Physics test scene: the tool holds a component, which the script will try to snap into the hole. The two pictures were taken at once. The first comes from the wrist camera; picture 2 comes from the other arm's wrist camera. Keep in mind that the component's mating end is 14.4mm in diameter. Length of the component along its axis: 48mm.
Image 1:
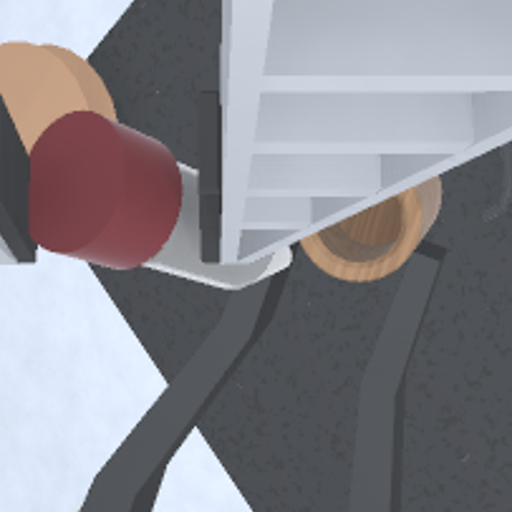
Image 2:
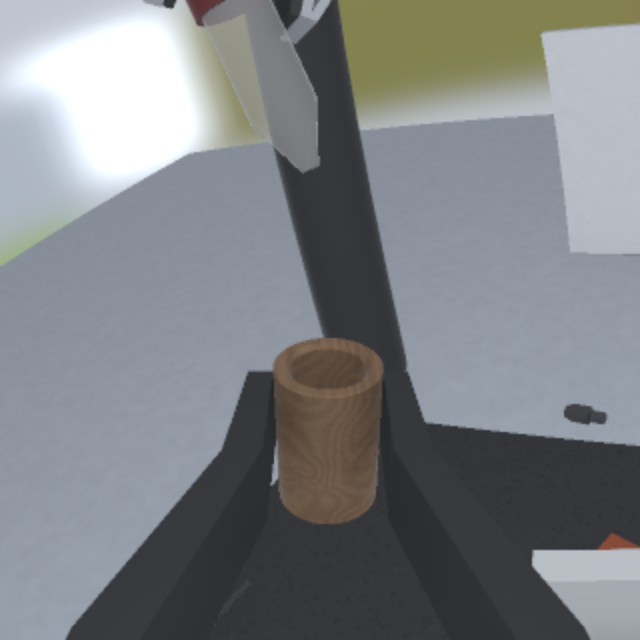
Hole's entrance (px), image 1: x=357, y=219
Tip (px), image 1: x=282, y=257
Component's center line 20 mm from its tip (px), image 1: x=208, y=231
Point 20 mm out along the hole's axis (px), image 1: x=337, y=235
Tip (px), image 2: x=310, y=169
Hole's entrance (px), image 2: x=328, y=364
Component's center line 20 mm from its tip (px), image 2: x=269, y=80
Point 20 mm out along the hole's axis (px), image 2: x=328, y=287
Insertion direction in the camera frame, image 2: [0.00, 0.89, 0.45]
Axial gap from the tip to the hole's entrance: 46.6 mm
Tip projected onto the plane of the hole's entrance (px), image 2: x=312, y=365
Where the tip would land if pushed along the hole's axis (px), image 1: x=339, y=215
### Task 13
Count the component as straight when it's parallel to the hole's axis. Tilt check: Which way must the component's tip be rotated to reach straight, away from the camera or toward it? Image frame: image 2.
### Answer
The tip must be rotated 14.4° away from the camera.
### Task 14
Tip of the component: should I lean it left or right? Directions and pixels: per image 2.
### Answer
Left.
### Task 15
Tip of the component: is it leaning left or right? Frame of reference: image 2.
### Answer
Right.
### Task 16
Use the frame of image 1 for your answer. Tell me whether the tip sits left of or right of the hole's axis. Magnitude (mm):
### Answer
3.6 mm left
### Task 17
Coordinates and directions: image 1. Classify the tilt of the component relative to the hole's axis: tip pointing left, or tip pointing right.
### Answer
Right
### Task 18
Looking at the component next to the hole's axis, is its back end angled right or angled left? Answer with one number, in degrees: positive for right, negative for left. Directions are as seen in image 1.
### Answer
-18.9
